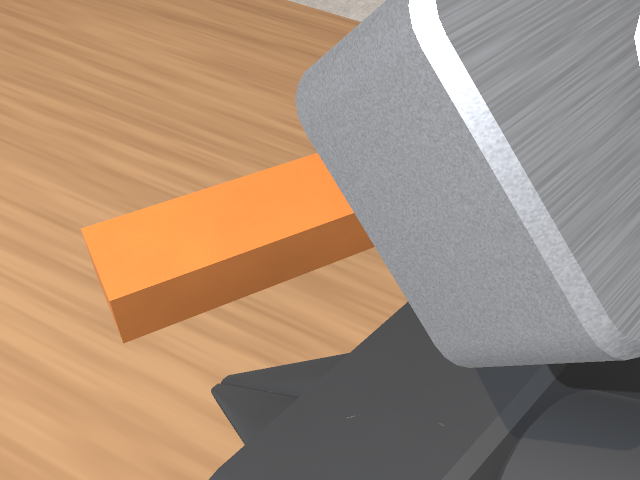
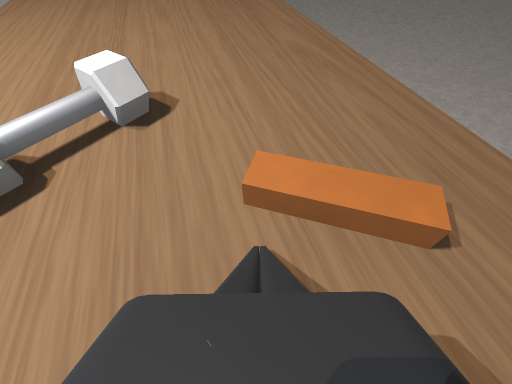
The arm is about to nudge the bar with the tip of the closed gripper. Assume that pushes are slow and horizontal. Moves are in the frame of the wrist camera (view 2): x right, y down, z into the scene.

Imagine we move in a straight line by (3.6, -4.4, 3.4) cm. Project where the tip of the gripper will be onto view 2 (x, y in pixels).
(301, 188)

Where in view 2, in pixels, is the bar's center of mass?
(335, 195)

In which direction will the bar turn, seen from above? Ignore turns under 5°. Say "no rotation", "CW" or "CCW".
CW

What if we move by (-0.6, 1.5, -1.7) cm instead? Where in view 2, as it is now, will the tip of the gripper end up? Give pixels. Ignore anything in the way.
(251, 280)

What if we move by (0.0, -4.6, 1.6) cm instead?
(259, 185)
